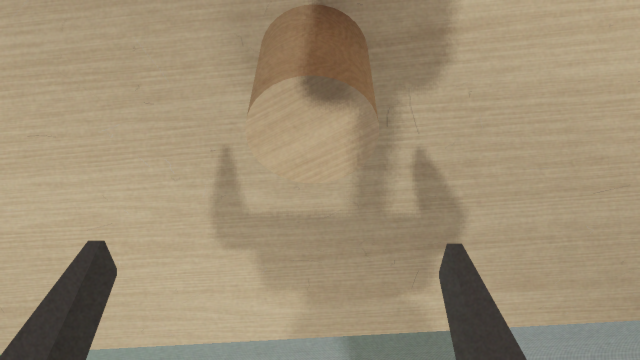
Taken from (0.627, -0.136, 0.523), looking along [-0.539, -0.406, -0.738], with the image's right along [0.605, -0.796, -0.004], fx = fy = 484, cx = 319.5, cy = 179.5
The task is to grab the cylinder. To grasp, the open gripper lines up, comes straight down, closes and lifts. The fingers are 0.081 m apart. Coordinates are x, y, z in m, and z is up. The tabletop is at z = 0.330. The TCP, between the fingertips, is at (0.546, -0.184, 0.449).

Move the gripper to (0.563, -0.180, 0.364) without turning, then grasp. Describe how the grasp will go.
It slips out as the fingers close.

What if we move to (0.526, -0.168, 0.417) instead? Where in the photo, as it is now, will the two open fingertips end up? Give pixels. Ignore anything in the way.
(68, 185) and (337, 188)

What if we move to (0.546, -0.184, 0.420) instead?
(143, 175) and (424, 178)
